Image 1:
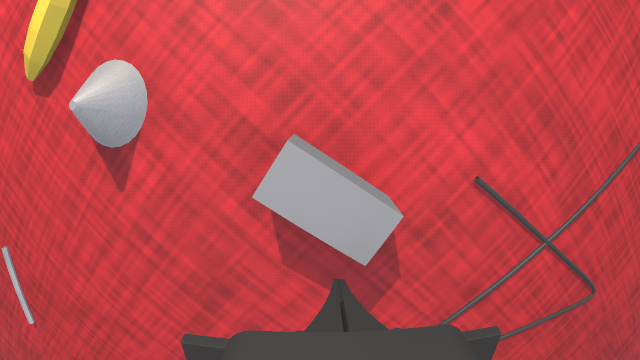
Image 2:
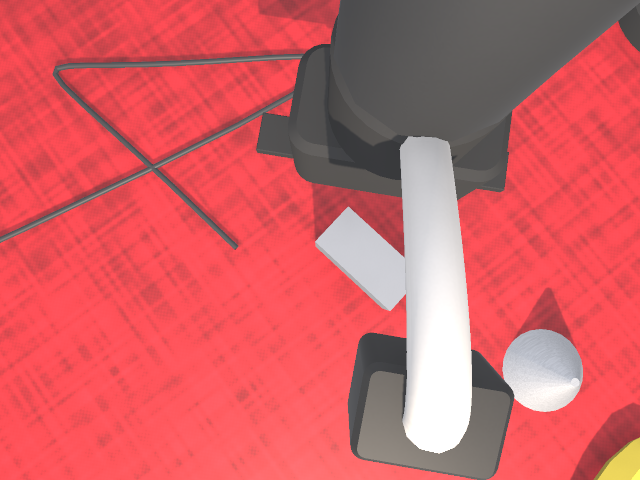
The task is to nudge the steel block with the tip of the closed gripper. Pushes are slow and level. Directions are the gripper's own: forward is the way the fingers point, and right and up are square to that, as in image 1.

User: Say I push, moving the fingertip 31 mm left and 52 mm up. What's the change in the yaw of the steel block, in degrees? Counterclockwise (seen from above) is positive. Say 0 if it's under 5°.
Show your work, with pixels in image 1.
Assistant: The push goes from (338, 291) to (275, 196).
In image 1, it goes mostly up.
The center of mass is at (327, 196).
The push's line passes left of the center of mass.
Pushing up, left of the center of mass, turns it clockwise.
Answer: -16

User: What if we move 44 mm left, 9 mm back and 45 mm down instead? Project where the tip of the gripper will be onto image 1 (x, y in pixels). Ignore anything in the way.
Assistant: (261, 359)

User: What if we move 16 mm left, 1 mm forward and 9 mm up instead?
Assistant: (308, 274)
